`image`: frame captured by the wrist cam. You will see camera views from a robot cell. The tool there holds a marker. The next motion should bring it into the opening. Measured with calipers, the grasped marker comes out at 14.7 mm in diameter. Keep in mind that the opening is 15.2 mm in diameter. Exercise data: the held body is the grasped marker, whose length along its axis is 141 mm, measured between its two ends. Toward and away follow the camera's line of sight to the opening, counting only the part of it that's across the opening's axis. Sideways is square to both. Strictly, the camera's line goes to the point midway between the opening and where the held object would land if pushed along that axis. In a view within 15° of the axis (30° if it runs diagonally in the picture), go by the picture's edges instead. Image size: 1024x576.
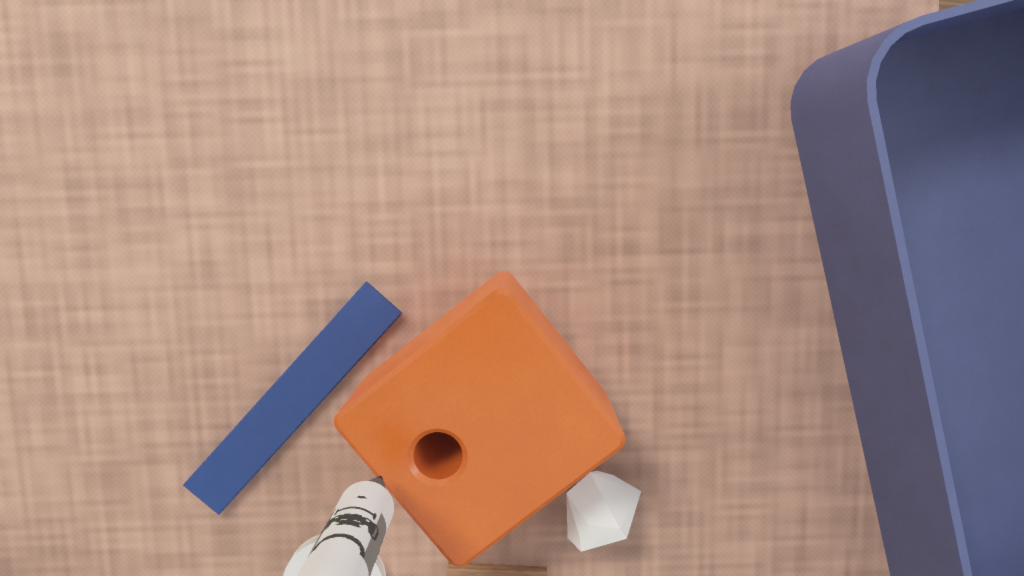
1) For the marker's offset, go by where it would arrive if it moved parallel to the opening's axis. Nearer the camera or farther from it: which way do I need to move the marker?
Nearer the camera.

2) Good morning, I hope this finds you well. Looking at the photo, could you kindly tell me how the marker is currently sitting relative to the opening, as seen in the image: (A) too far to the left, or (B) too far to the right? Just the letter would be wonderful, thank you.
A

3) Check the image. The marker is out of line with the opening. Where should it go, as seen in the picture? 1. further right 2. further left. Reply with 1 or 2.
1
